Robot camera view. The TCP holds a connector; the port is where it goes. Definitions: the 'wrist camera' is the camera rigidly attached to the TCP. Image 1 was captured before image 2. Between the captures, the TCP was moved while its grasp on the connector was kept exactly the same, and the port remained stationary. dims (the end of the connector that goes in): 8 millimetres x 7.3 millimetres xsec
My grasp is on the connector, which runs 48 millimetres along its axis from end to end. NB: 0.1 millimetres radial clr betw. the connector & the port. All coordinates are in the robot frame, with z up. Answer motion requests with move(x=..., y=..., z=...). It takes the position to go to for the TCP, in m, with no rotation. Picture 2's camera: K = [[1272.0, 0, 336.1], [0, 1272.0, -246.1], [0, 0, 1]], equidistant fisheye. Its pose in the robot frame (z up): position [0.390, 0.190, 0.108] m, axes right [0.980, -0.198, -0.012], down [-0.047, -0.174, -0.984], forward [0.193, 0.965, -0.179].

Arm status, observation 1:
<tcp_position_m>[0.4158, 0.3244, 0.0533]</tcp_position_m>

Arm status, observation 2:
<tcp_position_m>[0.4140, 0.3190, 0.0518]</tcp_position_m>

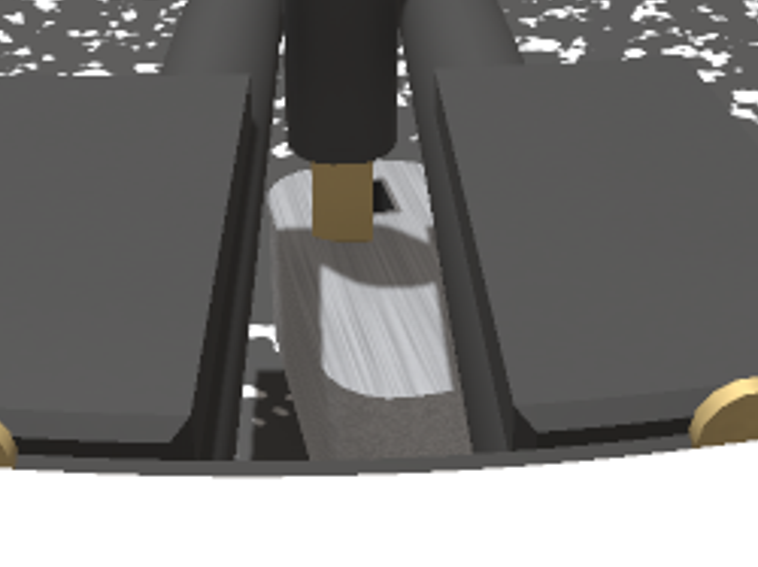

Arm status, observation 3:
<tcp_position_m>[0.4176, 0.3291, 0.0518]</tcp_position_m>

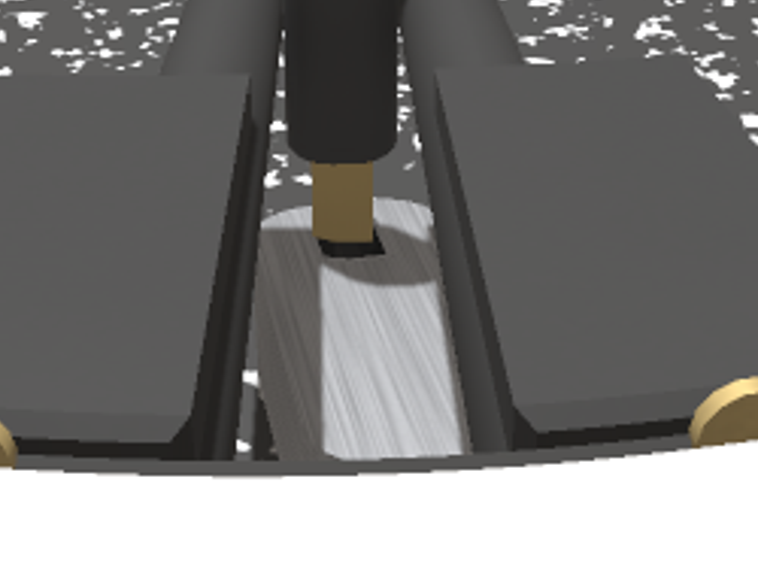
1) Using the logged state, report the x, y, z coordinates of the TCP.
[0.4176, 0.3291, 0.0518]
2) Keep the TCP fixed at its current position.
move(x=0.4176, y=0.3291, z=0.0518)
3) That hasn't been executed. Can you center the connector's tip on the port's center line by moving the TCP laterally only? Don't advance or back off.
move(x=0.4182, y=0.3284, z=0.0518)
